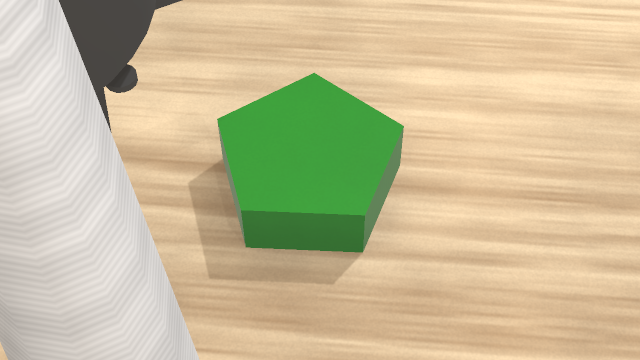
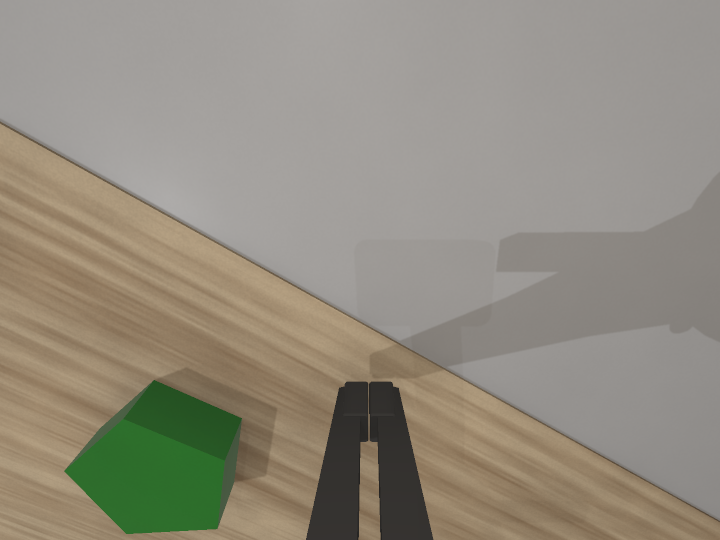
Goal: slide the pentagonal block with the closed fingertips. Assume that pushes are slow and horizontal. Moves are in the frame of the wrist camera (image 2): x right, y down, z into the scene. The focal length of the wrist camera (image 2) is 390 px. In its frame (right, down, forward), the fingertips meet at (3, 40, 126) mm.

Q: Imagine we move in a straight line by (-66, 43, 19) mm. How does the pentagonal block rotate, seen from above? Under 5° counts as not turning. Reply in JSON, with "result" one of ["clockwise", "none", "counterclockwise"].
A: {"result": "clockwise"}

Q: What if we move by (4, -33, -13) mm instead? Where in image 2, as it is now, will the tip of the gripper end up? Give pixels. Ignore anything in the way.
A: (383, 294)

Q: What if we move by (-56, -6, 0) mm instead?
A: (194, 376)

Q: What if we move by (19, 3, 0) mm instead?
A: (427, 403)

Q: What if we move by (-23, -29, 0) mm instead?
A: (297, 304)
